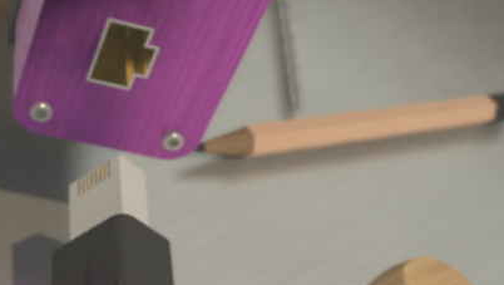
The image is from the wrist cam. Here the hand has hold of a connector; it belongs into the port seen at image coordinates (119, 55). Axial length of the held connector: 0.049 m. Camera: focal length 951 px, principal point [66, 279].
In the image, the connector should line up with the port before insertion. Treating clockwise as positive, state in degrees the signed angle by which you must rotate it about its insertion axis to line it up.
-30°
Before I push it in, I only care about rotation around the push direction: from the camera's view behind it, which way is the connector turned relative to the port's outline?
Clockwise
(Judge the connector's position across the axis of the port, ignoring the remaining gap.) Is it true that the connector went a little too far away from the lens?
Yes
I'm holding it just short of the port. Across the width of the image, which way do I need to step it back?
To the right.
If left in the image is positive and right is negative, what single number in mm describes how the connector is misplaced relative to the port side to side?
+3.9 mm
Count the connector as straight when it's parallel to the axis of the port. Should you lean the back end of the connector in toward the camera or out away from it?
toward
